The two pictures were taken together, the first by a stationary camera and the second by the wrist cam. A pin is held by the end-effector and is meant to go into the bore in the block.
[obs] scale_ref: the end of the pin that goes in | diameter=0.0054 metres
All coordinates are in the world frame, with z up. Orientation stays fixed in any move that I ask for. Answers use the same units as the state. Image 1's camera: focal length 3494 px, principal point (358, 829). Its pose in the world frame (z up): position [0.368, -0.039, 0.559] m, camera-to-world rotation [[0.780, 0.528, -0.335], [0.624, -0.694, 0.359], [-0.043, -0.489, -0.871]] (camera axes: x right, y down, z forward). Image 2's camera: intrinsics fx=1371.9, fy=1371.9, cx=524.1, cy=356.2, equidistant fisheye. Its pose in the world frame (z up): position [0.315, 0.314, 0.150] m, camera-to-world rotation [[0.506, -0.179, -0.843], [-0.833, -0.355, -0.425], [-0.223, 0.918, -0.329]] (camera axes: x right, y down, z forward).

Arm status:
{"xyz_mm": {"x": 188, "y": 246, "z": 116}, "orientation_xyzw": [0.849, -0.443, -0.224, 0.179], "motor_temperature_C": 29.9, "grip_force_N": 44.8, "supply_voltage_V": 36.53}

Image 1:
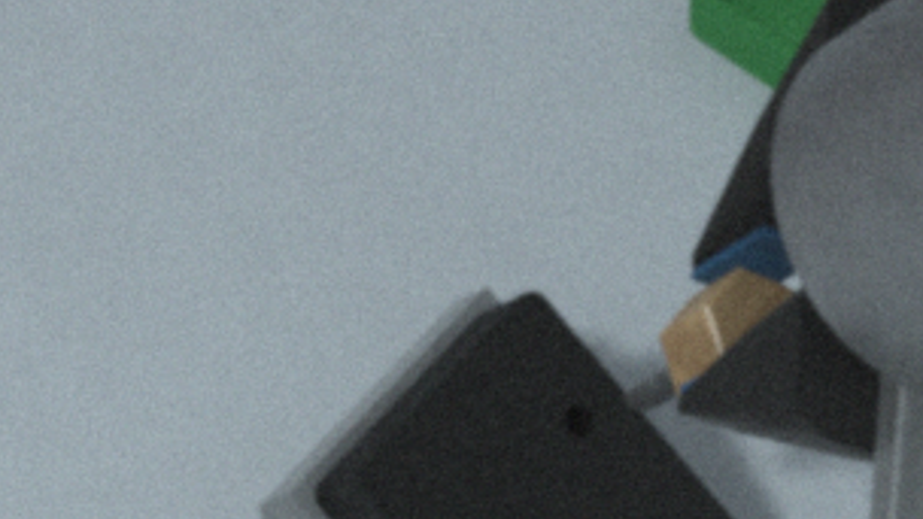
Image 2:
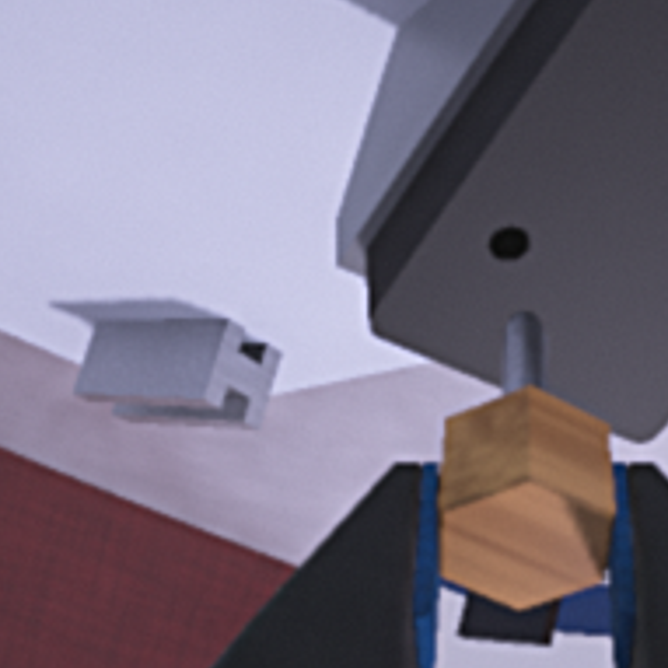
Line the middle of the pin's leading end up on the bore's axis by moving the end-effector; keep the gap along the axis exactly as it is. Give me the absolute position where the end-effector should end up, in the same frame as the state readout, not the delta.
{"x": 188, "y": 246, "z": 116}

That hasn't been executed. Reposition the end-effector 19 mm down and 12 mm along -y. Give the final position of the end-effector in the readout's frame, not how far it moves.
{"x": 188, "y": 234, "z": 97}
